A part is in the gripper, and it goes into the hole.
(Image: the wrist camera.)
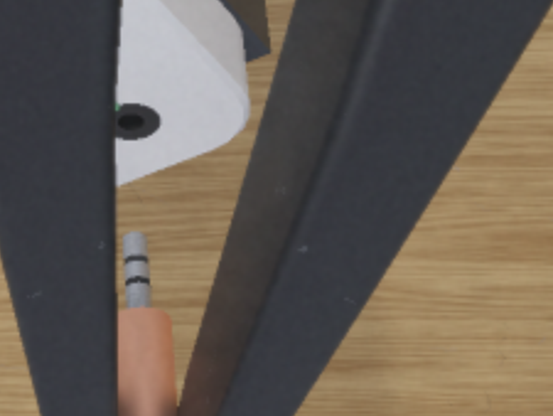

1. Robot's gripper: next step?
It's lined up and straight, so guide it straight in.
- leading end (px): [134, 235]
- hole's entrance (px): [130, 121]
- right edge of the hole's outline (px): [144, 121]
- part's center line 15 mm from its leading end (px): [140, 328]
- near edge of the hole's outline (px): [130, 113]
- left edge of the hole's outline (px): [117, 122]
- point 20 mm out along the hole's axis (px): [134, 232]
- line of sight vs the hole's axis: 52°
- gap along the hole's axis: 20 mm
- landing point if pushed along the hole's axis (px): [130, 122]
